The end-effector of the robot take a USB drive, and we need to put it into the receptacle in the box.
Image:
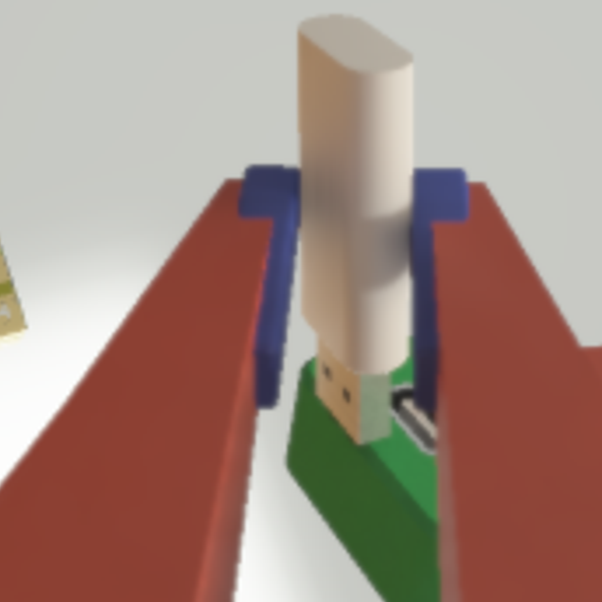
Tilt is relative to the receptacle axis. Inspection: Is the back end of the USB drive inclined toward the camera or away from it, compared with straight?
The back end is inclined 2° toward the camera.
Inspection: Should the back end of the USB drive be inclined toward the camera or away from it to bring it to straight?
The back end should be inclined 2° away from the camera.
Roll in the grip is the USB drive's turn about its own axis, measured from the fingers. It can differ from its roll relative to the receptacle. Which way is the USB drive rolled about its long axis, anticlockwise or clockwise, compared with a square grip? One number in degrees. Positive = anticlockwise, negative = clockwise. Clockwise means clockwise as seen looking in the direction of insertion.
28
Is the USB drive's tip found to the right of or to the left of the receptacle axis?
left
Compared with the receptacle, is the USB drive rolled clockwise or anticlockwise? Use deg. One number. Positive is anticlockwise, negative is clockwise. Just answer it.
-3
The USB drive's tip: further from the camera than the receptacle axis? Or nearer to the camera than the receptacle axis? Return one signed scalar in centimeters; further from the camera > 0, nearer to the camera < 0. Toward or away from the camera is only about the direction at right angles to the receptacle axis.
-0.34
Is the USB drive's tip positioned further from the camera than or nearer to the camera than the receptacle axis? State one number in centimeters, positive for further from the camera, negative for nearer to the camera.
-0.34
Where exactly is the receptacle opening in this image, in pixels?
[420, 418]
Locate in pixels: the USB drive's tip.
[352, 415]
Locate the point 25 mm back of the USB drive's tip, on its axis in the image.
[353, 244]
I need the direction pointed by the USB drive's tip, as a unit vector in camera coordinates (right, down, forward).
[-0.01, 0.87, 0.49]
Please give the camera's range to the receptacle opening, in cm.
17.6 cm
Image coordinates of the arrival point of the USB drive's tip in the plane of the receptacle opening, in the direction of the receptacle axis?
[351, 419]
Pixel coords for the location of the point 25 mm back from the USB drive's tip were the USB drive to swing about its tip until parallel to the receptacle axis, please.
[385, 245]
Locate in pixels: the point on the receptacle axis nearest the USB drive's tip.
[421, 413]
